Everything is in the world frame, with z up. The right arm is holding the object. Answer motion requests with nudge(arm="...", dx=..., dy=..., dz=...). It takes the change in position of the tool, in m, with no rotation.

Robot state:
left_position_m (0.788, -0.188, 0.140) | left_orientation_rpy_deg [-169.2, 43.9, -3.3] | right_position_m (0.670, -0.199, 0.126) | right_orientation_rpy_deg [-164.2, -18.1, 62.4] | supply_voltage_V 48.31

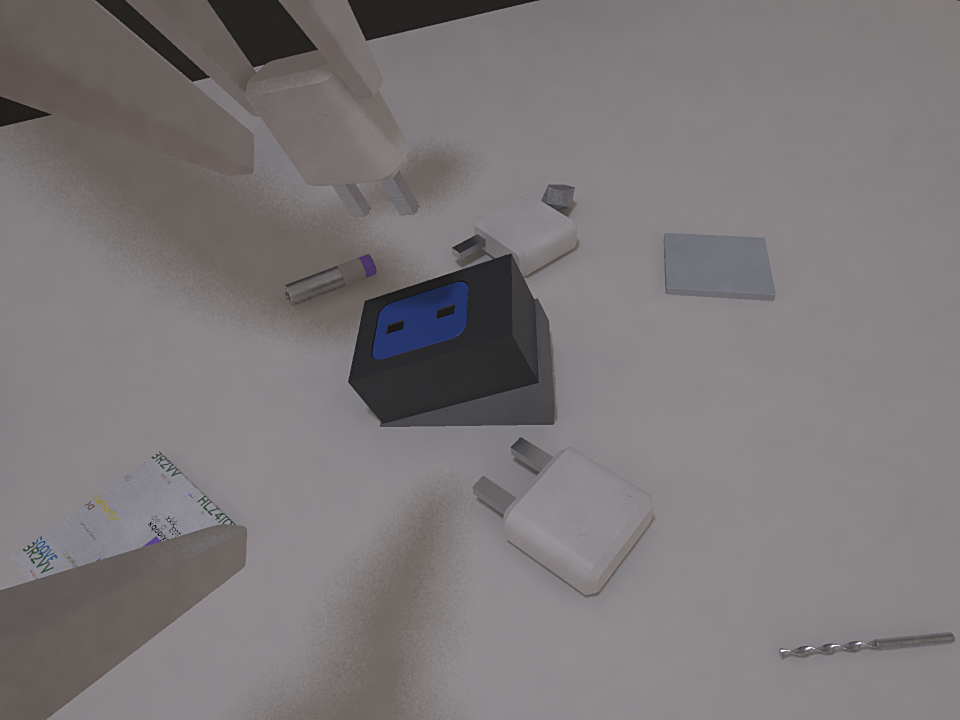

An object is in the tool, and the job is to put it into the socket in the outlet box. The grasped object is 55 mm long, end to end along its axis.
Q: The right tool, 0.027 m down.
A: nudge(arm="right", dx=0.000, dy=0.000, dz=-0.027)
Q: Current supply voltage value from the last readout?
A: 48.31 V
